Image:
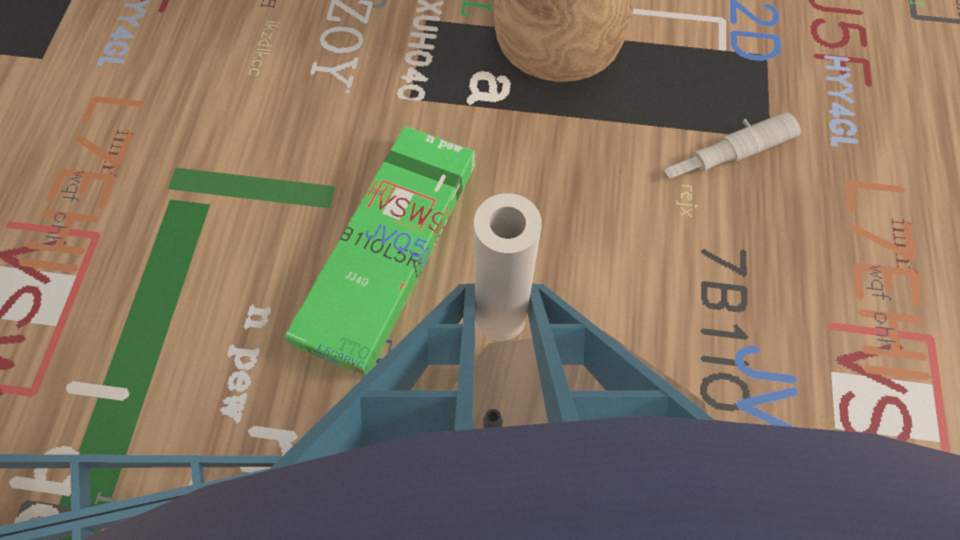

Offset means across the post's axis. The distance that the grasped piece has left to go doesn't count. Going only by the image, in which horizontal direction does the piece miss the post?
Rightward
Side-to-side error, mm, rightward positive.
0.9 mm
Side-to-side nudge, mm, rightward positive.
-0.9 mm
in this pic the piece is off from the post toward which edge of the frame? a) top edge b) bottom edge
a
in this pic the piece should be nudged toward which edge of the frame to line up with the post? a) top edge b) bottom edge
b
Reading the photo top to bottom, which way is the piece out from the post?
Toward the top
